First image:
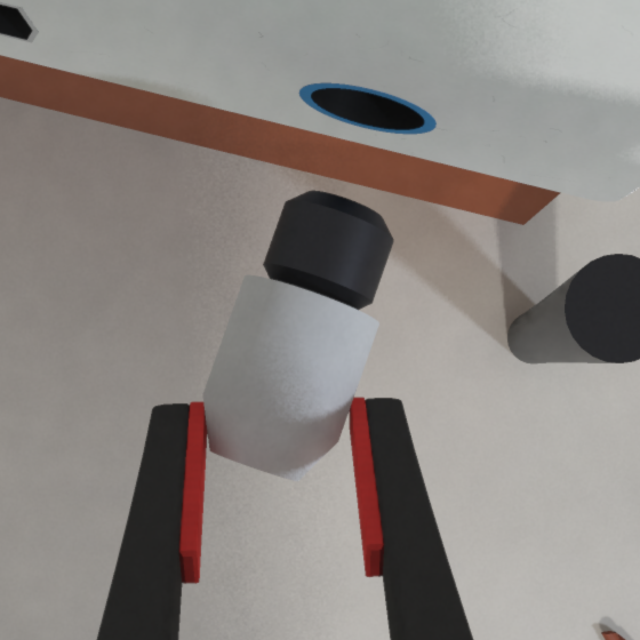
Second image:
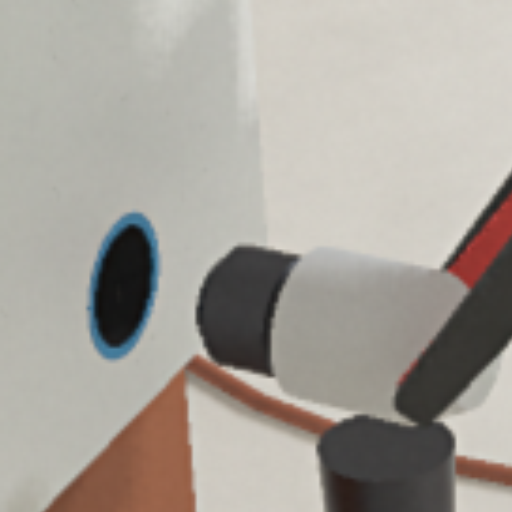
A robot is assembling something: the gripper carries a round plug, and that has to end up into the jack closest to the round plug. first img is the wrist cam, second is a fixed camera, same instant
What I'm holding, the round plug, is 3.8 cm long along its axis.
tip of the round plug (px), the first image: x=345, y=206
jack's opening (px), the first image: x=367, y=109
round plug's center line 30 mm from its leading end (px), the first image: x=274, y=408
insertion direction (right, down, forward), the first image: [0.23, -0.97, 0.02]
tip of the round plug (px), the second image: x=219, y=301
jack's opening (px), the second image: x=124, y=286
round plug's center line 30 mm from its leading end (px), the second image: x=420, y=346
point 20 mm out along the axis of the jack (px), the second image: x=261, y=309
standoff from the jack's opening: 14 mm
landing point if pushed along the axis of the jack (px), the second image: x=124, y=285
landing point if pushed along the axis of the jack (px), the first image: x=368, y=109

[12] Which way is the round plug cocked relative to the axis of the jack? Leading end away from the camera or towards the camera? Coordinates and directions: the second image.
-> away

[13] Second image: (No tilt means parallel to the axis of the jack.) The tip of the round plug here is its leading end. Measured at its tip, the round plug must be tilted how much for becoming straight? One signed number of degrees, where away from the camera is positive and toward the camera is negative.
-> -5°

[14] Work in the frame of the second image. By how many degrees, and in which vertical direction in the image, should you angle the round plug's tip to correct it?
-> 3° down
